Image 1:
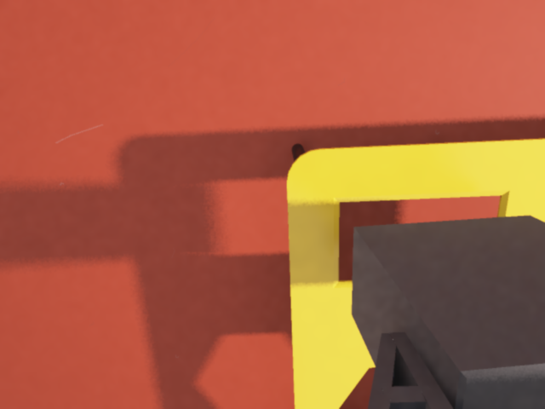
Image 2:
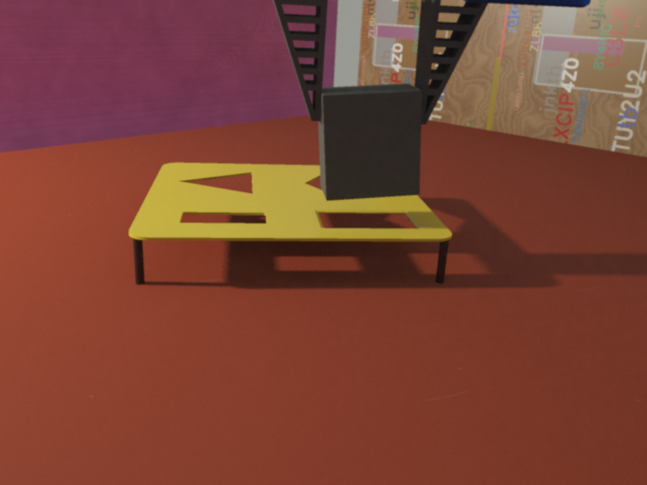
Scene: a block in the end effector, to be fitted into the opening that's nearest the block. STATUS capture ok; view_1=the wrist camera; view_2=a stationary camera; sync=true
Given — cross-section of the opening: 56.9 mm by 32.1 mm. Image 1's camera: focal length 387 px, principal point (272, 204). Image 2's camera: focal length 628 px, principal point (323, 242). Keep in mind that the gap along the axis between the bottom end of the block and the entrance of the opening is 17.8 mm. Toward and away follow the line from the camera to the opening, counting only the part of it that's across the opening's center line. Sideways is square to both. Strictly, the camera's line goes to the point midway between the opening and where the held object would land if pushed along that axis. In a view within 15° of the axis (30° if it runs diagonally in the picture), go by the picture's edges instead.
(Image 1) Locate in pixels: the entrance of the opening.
(417, 241)
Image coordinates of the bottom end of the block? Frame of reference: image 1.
(437, 264)
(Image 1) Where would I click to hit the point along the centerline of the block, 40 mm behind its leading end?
(523, 348)
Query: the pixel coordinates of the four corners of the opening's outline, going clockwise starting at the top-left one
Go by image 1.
(339, 202), (503, 196), (490, 277), (338, 283)
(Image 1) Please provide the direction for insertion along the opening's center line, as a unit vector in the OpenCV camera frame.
[0.00, -0.33, 0.94]
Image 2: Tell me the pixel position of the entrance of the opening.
(366, 218)
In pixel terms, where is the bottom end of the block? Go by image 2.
(368, 191)
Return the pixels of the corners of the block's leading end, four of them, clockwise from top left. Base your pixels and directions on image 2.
(321, 187), (406, 182), (418, 195), (327, 200)
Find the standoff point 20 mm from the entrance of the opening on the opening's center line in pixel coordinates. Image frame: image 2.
(368, 187)
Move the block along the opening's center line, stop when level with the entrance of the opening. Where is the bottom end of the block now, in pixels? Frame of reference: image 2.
(366, 218)
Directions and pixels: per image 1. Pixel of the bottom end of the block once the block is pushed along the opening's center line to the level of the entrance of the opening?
(417, 241)
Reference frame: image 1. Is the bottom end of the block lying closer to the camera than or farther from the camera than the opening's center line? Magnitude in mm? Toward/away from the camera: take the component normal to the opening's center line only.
0.0 mm
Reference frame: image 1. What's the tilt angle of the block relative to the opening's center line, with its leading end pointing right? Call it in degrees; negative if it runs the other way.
-4
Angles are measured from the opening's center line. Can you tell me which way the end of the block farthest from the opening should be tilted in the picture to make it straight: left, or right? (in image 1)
Left
